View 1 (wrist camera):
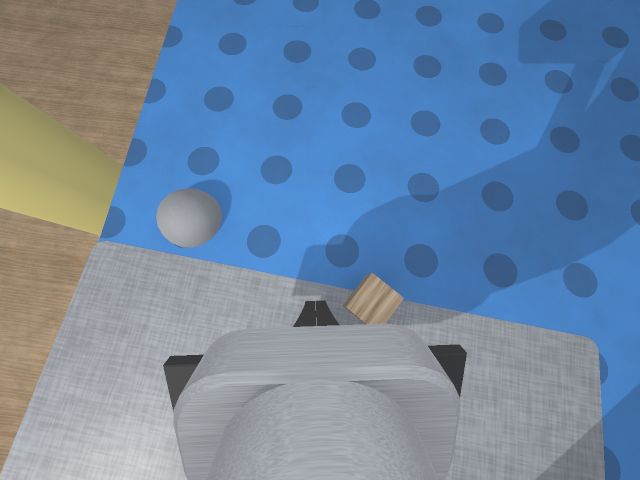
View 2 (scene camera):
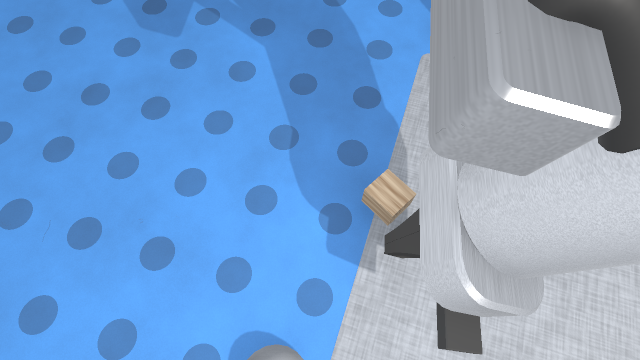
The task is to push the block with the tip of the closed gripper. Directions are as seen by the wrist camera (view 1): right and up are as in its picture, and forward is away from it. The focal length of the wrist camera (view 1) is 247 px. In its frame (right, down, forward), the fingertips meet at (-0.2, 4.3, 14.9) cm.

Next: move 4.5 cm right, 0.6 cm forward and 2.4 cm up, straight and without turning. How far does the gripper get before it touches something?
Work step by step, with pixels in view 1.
Path of the gripper's tip: (315, 310) to (387, 268)
Height above the table: 1.0 cm to 1.0 cm
After 1.2 cm, a finger hits the block at (346, 307).
Answer: About 1.2 cm

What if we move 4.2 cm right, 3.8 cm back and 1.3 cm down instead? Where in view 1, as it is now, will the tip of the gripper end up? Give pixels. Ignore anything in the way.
(407, 362)

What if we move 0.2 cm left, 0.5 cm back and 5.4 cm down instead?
(313, 406)

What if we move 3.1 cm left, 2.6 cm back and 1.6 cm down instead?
(253, 357)
